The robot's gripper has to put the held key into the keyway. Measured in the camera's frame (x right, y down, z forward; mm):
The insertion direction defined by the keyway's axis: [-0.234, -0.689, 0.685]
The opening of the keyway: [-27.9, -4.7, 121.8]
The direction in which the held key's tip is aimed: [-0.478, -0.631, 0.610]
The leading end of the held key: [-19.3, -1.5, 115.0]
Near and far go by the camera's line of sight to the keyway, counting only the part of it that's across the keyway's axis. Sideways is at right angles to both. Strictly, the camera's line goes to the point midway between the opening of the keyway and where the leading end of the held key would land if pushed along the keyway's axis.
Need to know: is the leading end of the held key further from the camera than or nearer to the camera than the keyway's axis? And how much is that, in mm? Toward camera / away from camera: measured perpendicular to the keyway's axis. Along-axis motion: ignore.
Nearer, 2.8 mm
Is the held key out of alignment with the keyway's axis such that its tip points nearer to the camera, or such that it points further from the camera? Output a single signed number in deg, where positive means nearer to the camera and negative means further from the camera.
0
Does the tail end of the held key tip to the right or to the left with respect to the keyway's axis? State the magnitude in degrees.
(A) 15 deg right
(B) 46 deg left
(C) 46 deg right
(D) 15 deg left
A
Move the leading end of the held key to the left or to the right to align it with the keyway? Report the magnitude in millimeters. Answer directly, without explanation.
Left, 6.6 mm
